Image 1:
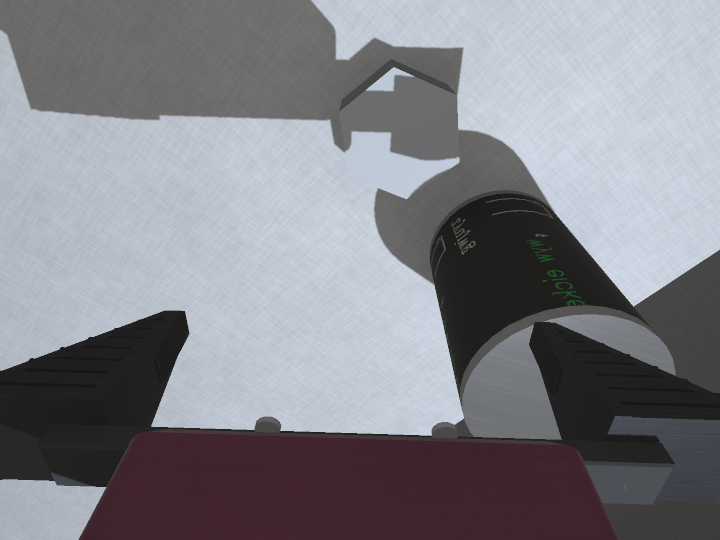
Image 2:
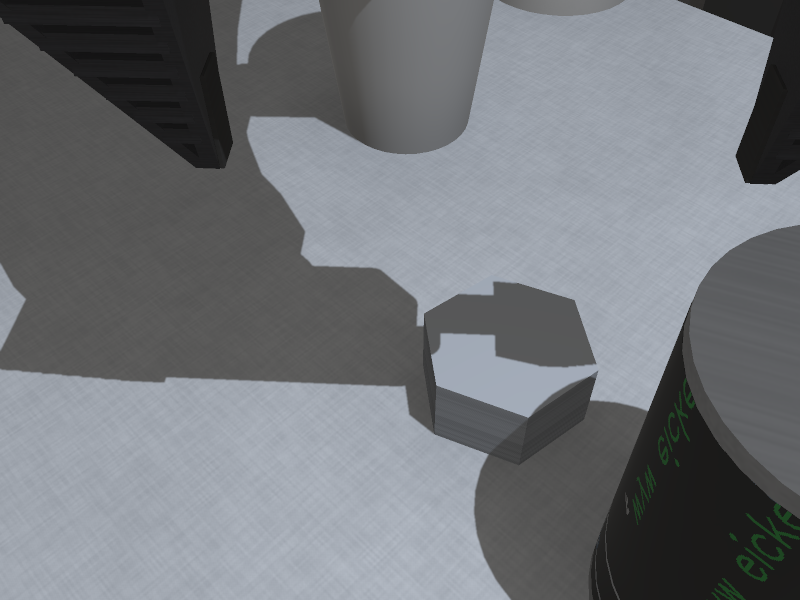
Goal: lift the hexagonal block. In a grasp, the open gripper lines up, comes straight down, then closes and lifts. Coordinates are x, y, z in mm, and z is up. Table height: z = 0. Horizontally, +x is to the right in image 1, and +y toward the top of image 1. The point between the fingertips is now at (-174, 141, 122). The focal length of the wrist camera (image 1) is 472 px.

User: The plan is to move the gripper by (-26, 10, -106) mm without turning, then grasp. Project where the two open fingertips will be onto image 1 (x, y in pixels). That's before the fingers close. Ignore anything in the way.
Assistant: (203, 172) and (415, 178)

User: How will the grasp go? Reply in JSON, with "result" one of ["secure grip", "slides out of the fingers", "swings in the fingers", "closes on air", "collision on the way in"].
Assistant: {"result": "collision on the way in"}

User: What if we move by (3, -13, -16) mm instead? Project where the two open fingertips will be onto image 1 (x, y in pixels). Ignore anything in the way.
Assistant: (217, 325) and (518, 335)

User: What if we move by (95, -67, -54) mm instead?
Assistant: (456, 370) and (676, 377)

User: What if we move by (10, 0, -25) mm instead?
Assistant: (241, 279) and (540, 288)

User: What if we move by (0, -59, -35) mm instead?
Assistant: (240, 386) and (481, 393)

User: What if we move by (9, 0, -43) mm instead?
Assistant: (249, 254) and (521, 262)

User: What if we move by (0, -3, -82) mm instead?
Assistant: (249, 217) and (476, 224)

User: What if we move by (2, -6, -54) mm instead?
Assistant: (239, 254) and (493, 262)
